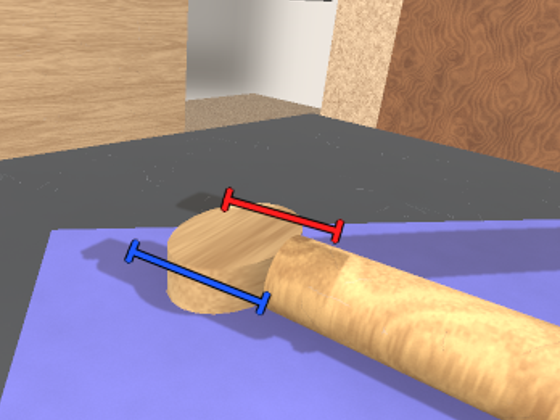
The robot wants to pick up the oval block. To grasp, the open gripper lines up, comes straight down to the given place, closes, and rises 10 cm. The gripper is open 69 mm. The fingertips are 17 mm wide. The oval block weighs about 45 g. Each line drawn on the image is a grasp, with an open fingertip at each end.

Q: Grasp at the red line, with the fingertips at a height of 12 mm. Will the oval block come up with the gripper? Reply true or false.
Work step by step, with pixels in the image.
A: Open fingertips: (227, 199) and (337, 231)
Way in: clear.
Between the pads: nothing. They close 2 mm to the side of it.
Answer: false
